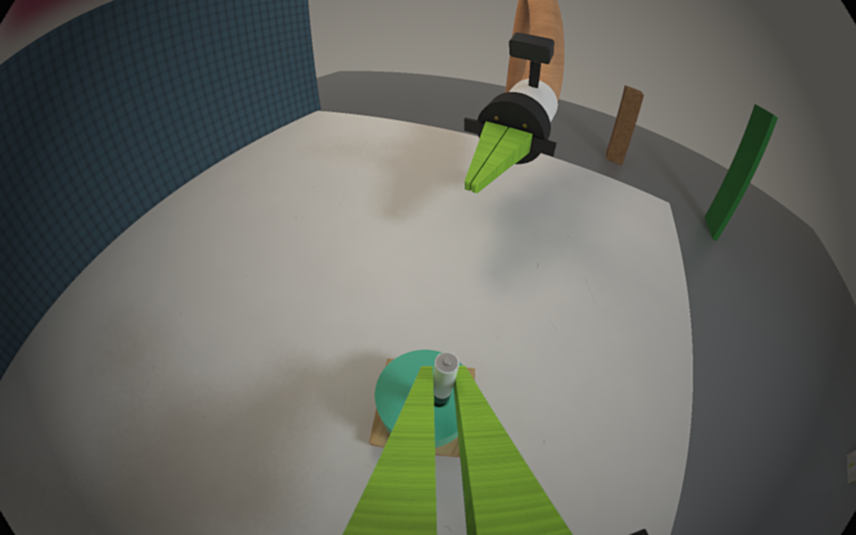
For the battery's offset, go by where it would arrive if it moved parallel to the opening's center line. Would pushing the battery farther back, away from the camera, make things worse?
No
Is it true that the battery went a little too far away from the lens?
No
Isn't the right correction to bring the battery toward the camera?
No
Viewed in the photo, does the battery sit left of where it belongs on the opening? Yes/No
No
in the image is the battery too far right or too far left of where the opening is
too far right
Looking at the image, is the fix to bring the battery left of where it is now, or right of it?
The fix is to bring it left.
